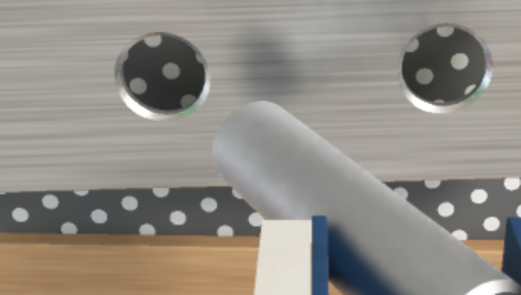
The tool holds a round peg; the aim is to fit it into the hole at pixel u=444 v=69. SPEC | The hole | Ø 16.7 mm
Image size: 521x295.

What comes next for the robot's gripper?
Swing the round peg's tail end 31 degrees to the left and 6 degrees nearer to the camera, pivoting on its tip. Move the round peg 37 mm to the right and 3 mm nearer to the camera. Then guide it straight in.
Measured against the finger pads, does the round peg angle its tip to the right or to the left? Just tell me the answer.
left
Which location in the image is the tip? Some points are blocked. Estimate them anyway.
(250, 141)
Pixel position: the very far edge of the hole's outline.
(446, 108)
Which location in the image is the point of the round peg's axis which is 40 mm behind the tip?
(379, 251)
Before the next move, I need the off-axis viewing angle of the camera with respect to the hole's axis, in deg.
22 degrees
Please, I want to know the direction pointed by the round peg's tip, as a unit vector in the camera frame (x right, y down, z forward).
[-0.53, -0.37, 0.77]
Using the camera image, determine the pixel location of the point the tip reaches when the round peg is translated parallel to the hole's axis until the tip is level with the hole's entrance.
(257, 102)
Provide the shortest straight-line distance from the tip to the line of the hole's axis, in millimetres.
38 mm
